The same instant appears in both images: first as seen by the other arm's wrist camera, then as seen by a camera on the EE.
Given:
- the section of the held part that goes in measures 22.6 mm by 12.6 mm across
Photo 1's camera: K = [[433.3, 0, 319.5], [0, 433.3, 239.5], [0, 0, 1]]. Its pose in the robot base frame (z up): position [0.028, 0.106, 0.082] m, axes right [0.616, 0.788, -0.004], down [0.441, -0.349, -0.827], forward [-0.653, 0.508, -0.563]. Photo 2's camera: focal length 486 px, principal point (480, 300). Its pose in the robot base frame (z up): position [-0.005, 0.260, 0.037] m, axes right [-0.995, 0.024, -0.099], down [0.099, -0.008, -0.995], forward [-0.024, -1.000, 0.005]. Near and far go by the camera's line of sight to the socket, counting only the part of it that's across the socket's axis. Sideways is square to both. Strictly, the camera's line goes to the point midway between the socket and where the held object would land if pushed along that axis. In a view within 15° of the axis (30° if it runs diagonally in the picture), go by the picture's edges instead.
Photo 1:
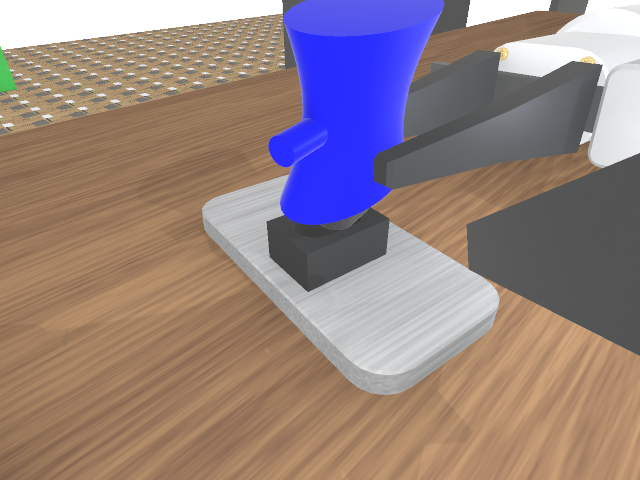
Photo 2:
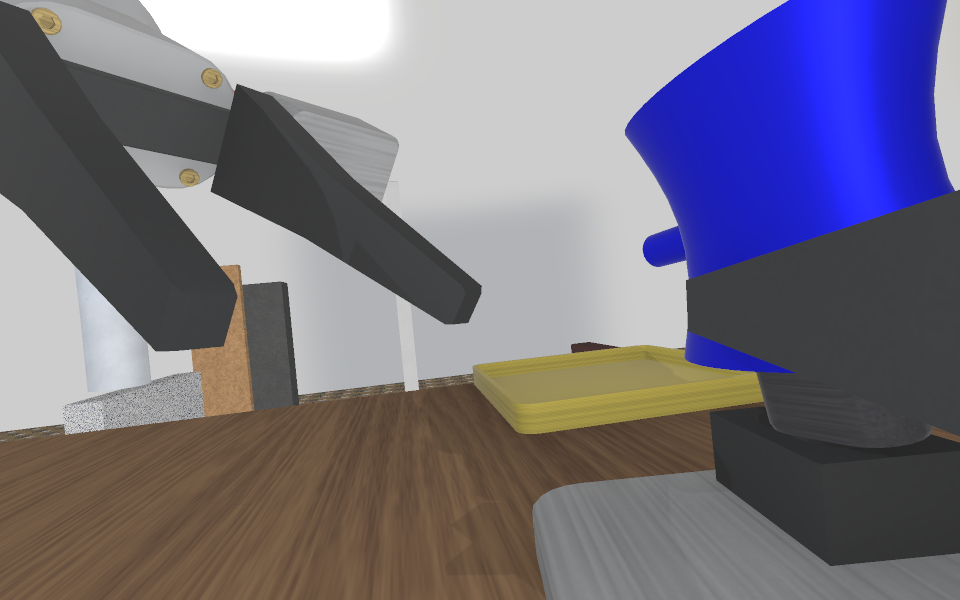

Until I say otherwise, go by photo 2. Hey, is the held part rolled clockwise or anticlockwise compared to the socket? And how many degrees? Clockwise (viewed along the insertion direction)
Anticlockwise, 18 deg
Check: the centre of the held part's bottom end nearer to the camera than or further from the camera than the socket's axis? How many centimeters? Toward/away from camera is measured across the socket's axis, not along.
Nearer, 0.5 cm
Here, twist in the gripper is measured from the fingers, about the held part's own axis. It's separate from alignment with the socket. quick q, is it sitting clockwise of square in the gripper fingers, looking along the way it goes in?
no
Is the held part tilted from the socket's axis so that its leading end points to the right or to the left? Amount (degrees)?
Right, 8 deg
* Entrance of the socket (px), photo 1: (328, 220)
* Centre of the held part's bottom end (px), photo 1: (343, 210)
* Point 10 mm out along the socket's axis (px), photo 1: (328, 191)
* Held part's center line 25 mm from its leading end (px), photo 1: (353, 140)
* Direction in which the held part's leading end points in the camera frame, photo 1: [-0.08, 0.74, 0.67]
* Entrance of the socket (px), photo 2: (818, 426)
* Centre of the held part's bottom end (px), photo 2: (843, 427)
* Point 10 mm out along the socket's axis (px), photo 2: (812, 367)
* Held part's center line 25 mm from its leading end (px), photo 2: (801, 273)
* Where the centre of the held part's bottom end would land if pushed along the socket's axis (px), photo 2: (844, 436)
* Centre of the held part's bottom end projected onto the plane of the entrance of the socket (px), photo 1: (343, 214)
